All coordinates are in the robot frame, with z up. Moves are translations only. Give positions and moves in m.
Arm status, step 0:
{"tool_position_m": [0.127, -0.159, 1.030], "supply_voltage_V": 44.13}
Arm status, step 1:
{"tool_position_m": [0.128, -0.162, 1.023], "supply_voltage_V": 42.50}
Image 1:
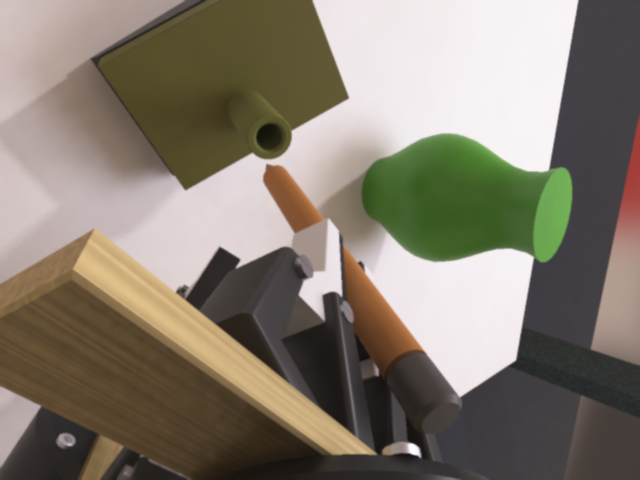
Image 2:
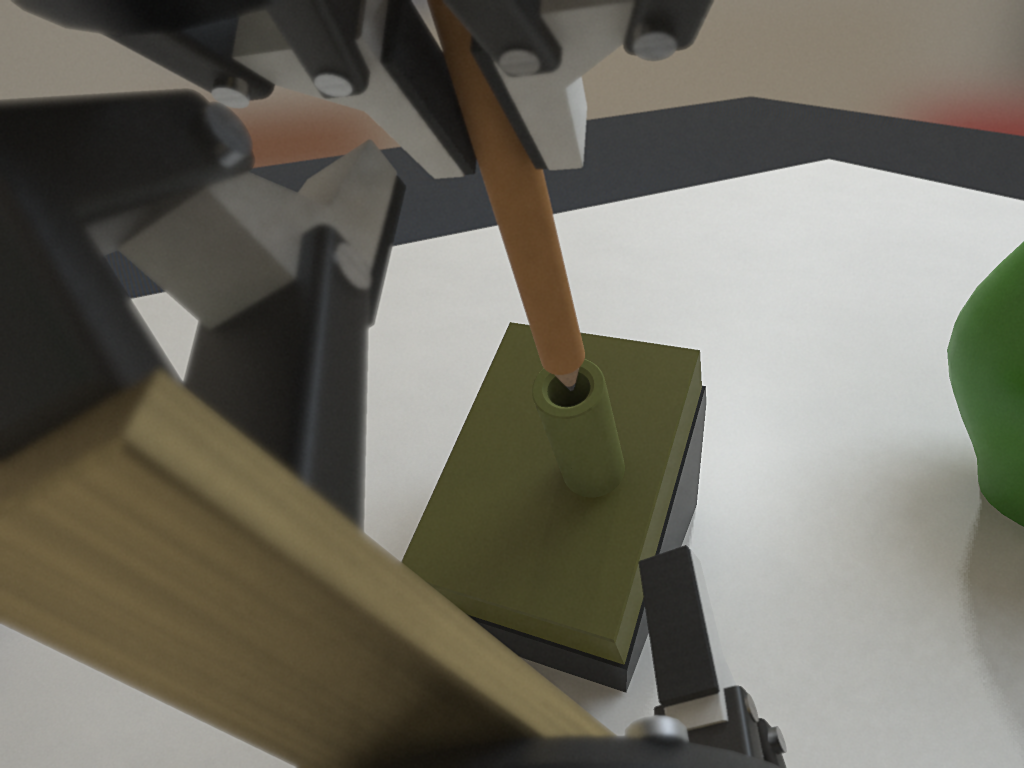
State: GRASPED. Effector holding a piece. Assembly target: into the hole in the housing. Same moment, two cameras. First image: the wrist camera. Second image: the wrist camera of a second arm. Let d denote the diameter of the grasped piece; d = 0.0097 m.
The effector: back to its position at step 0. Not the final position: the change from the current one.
[-0.001, 0.003, 0.007]
